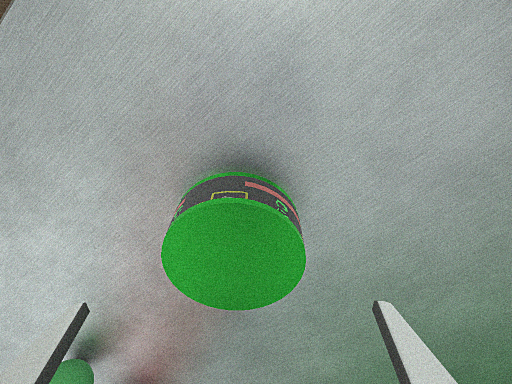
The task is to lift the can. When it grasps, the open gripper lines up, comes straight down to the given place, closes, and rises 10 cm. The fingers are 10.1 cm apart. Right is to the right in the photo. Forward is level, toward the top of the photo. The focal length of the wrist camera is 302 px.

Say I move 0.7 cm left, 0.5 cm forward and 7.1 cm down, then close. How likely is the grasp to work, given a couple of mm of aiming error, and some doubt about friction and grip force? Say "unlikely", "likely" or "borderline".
unlikely

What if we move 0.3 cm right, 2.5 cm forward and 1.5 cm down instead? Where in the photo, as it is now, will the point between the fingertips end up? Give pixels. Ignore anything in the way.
(239, 223)

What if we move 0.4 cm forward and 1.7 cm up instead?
(223, 345)

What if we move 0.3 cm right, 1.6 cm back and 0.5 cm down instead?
(240, 321)

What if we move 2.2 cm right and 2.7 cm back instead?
(286, 351)

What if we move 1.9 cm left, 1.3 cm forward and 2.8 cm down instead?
(187, 227)

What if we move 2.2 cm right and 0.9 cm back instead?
(288, 321)

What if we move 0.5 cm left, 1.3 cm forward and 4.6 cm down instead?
(226, 204)

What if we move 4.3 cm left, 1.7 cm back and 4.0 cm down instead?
(151, 260)
